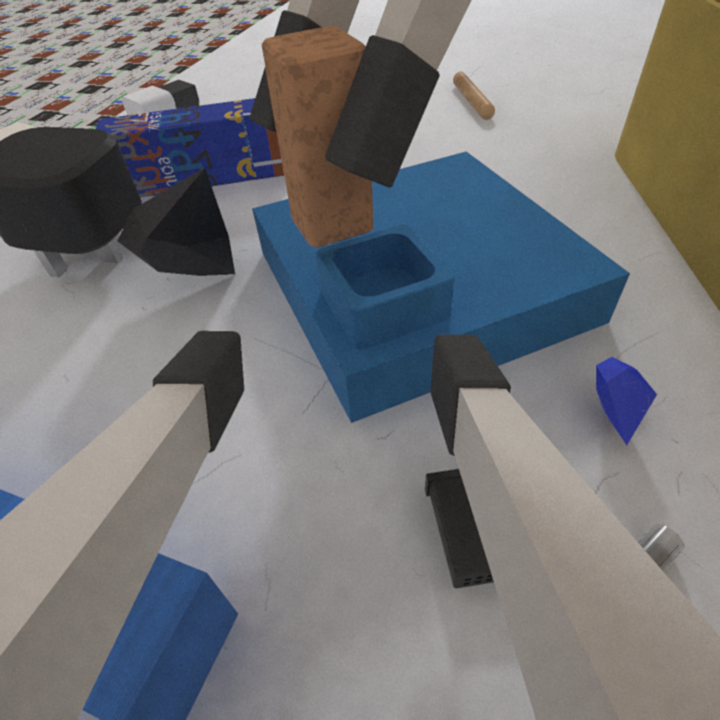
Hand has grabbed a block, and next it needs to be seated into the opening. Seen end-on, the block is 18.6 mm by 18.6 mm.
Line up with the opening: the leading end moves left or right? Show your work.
Leading end at [332, 224], opening at [382, 263]
Gap along the axis ≈ 6.4 mm
Pushed straight in, it lands at [334, 243]
Its miss has a component of 46.7 px left
Scale that way ≈ 3.6 px/mm
Offset = 46.7 / 3.6 = 13.0 mm
Answer: right

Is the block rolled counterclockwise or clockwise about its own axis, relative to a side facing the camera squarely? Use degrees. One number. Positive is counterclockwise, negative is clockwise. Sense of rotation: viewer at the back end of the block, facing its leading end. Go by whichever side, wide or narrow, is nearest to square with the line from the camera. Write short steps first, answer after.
Across its leading end, its midline runs from [303, 232] to [360, 215]
Square to the camera, that would run from [301, 227] to [362, 221]
So it's rolled about 19° counterclockwise
Answer: 19

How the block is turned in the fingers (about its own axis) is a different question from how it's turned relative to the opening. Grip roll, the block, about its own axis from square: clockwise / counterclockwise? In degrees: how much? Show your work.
Across its leading end, its midline runs from [303, 232] to [360, 215]
Square in the fingers, that would run from [307, 236] to [355, 212]
So it's rolled about 16° clockwise
Answer: clockwise, 16 deg

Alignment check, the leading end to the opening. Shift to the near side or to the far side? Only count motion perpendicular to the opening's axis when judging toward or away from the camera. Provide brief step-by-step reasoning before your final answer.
Leading end at [332, 224], opening at [382, 263]
Gap along the axis ≈ 6.4 mm
Pushed straight in, it lands at [334, 243]
Its miss has a component of 22.4 px to the far side
Scale that way ≈ 2.13 px/mm
Offset = 22.4 / 2.13 = 10.5 mm
Answer: near side
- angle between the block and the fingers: 35 deg
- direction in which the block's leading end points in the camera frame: [0.05, 0.67, 0.74]
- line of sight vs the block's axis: 58 deg
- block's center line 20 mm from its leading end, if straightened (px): [324, 153]
